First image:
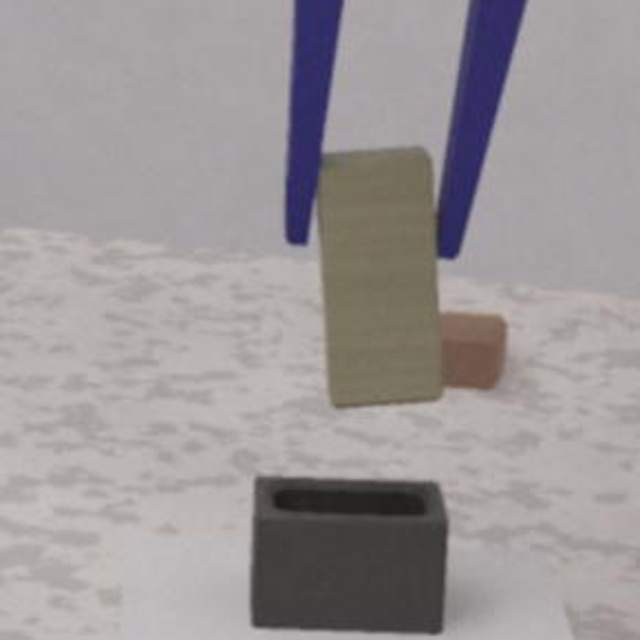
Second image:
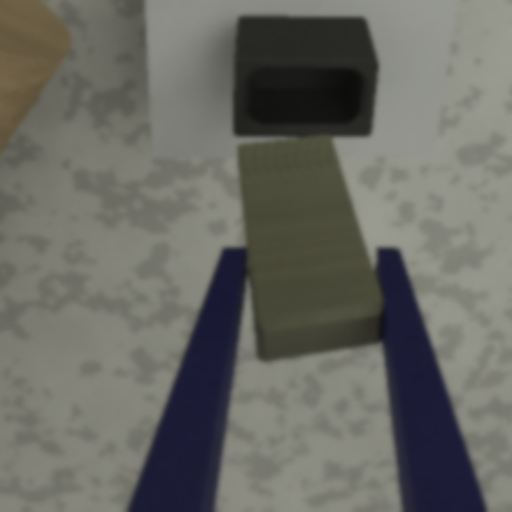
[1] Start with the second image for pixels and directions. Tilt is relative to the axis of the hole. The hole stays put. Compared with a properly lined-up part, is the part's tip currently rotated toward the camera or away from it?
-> The tip is rotated 2° away from the camera.

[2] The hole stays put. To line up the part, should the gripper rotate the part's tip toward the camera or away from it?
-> Rotate the tip 2° toward the camera.

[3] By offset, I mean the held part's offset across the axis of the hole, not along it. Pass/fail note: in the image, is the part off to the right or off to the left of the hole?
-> Off to the left

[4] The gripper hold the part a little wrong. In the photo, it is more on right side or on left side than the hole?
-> Left side

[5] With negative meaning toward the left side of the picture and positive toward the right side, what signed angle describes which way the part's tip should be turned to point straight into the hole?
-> +6°

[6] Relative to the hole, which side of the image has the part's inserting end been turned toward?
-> Left
